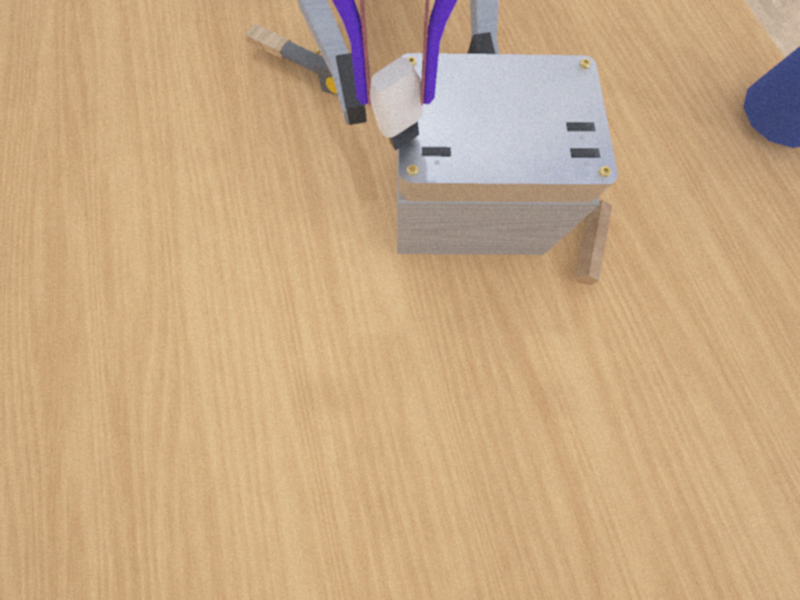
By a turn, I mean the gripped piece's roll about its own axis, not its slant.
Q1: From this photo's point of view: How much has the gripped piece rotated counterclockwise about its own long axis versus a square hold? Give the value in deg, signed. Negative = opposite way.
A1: 31
